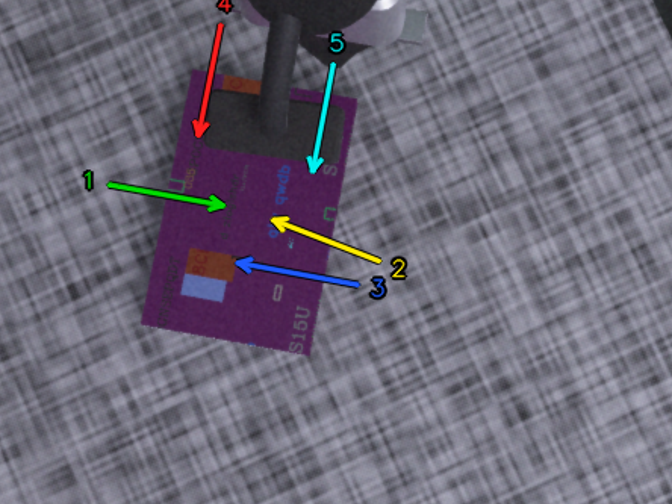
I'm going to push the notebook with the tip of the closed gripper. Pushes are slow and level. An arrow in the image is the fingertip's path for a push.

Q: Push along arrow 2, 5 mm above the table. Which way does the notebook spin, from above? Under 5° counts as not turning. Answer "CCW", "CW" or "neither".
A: neither
